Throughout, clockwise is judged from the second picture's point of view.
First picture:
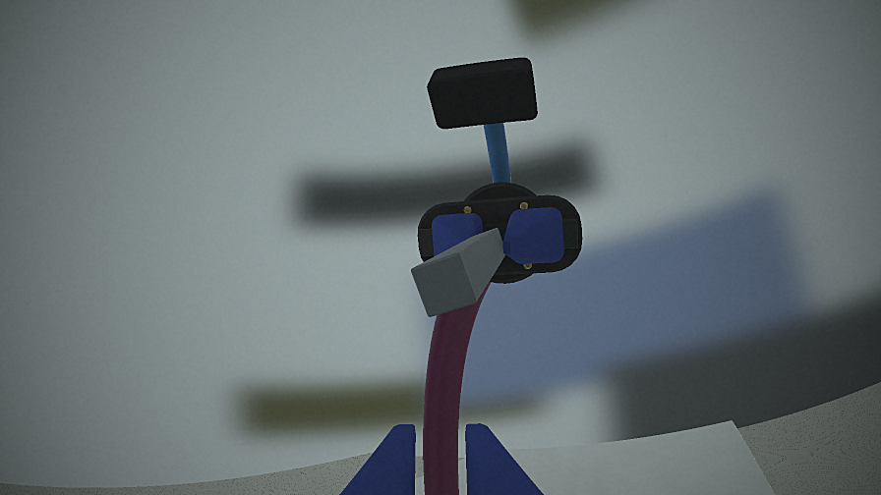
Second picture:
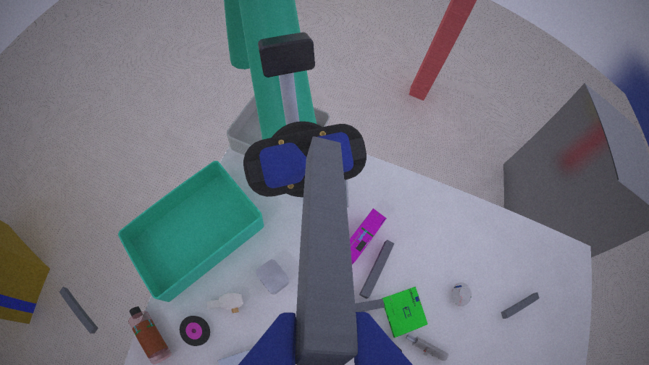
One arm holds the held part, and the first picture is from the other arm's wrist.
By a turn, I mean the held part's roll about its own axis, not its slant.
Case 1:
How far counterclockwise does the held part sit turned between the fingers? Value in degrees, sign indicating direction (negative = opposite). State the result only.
-16
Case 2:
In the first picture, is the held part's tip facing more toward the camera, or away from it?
toward
